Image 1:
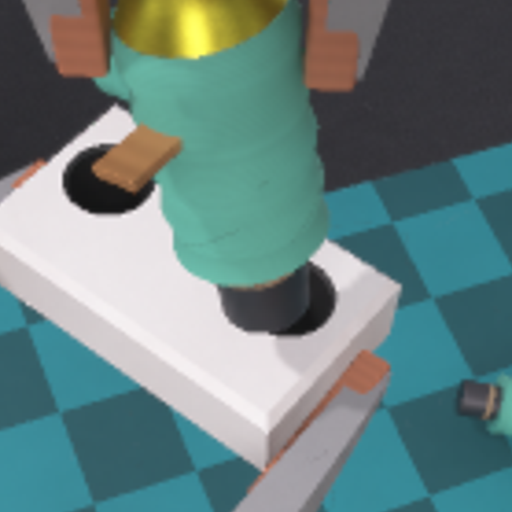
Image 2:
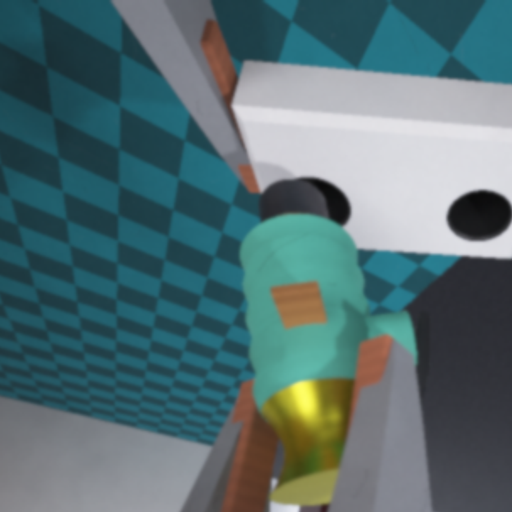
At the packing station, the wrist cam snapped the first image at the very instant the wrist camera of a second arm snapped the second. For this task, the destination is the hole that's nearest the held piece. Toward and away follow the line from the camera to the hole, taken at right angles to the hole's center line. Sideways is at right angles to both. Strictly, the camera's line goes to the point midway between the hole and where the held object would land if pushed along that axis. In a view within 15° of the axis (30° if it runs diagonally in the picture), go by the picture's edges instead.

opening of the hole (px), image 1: (287, 295)
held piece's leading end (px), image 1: (267, 302)
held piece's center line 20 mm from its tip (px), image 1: (244, 202)
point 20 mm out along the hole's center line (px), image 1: (293, 216)
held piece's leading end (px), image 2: (292, 205)
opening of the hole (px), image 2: (316, 206)
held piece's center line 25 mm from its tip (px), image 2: (307, 296)
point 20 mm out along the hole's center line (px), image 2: (307, 269)
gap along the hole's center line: 10.3 mm
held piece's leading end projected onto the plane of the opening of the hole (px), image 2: (298, 172)
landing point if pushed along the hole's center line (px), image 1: (265, 339)
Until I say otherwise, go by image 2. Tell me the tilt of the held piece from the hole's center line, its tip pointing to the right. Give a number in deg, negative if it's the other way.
-13
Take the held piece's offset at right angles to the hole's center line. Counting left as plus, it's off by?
5.2 mm
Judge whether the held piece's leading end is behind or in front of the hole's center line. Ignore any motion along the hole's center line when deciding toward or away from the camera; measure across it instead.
in front
